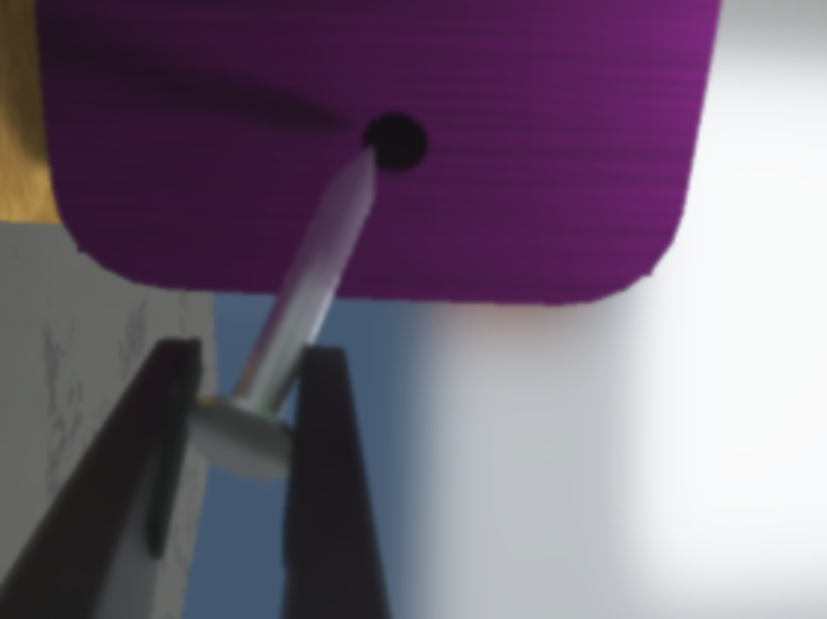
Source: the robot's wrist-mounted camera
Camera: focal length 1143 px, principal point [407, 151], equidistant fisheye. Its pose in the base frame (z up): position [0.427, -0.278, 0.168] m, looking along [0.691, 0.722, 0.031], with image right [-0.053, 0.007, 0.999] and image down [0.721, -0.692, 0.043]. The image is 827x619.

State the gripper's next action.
Swing the held object's tail end 15 degrees to the right and 13 degrees toward the viewer, pivoting on its tip. Shift the held object 2.6 mm to the right. Then push it straight in.
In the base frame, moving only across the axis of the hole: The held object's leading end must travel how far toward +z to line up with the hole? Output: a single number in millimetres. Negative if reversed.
2.6
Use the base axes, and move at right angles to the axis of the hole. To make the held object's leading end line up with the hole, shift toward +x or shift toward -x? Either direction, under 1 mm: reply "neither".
neither
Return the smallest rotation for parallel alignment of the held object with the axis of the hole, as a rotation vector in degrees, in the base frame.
[-14, 4, -13]
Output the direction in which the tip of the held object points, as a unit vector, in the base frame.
[0.06, 0.97, 0.25]
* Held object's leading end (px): [370, 148]
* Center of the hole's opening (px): [393, 143]
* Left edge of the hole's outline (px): [361, 142]
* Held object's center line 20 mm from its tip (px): [315, 272]
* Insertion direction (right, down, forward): [-0.01, -0.45, 0.89]
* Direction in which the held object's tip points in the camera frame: [0.25, -0.61, 0.75]
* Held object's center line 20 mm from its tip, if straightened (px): [366, 243]
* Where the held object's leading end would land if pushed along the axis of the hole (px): [371, 137]
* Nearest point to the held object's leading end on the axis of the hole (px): [393, 154]
